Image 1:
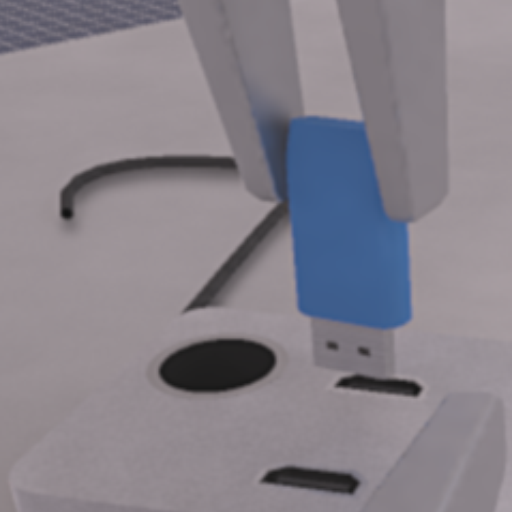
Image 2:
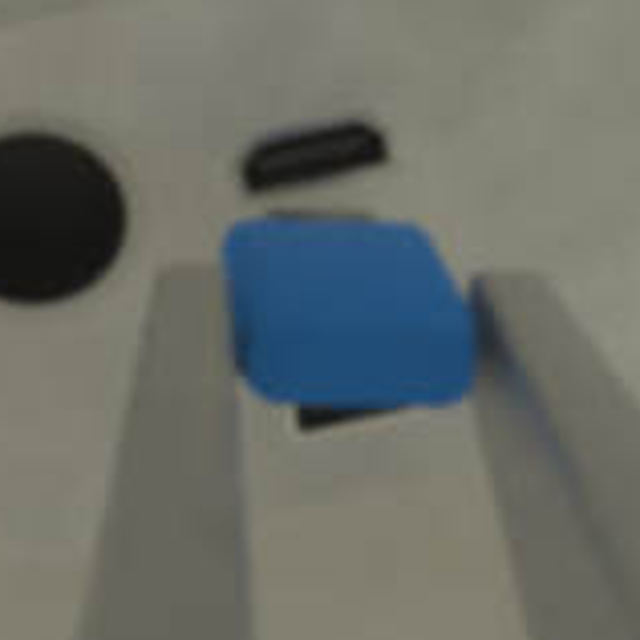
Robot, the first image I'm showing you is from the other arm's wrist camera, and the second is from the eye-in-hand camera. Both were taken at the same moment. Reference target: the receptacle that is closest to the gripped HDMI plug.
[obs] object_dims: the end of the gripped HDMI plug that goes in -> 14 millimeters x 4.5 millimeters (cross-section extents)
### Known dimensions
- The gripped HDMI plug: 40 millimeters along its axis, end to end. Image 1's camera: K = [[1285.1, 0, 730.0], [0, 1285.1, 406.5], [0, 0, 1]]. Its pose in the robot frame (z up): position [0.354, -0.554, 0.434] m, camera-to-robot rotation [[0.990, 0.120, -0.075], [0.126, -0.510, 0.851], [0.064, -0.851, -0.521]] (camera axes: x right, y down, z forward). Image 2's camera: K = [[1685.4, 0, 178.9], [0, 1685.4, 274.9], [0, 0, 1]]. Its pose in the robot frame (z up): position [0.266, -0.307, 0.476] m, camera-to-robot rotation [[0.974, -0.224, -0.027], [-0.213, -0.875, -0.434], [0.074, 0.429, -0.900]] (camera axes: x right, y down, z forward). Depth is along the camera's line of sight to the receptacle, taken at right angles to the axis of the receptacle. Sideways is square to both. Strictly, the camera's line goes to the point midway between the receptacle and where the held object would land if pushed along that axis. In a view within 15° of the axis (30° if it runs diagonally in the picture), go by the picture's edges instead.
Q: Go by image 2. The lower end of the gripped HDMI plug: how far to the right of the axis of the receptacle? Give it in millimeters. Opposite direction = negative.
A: -2.2

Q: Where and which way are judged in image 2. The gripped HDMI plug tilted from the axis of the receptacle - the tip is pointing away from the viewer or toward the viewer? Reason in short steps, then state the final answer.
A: If it were straight, the gripped HDMI plug would be seen about 26° from end-on
It's seen about 16° from end-on
Its back end leans 26 - 16 = 10° toward the viewer, so its tip points away from the viewer
Answer: away

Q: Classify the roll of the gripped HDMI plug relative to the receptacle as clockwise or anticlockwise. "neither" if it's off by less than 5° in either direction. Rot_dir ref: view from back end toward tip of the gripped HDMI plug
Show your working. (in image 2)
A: Across its tip, its midline runs from (247, 229) to (389, 232)
Matched to the receptacle, that would run from (248, 246) to (388, 216)
So it's rolled about 14° clockwise
Answer: clockwise

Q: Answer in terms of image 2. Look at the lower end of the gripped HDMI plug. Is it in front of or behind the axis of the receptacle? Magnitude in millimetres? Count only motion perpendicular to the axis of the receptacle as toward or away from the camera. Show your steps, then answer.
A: Image 2: tip at (318, 231), receptacle at (313, 155)
Image 1: tip at (358, 369), receptacle at (380, 384)
Let g be the gap along the axis, d the offset away from image 2's camera, and s the offset to the right in image 2
s ≈ -2.2 mm
In image 2 it looks 7.1 mm out along the axis: 0.39 g + 0.92 d + 0.02 s = 7.1
In image 1 it looks 2.9 mm out along the axis: 0.86 g - 0.49 d - 0.12 s = 2.9
Solving: g = 6.0 mm, d = 5.2 mm
Answer: behind, 5.2 mm
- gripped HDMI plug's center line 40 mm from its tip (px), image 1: (343, 124)
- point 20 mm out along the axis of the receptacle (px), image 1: (371, 279)
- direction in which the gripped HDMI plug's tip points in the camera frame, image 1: [-0.05, 0.93, 0.37]
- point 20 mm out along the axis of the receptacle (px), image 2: (345, 237)
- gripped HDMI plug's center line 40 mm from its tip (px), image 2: (360, 366)
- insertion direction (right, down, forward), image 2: [-0.07, -0.43, 0.90]
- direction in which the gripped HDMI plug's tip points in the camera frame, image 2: [0.00, -0.28, 0.96]
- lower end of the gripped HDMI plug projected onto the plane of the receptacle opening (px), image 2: (309, 207)
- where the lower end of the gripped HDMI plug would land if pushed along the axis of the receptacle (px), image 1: (361, 400)
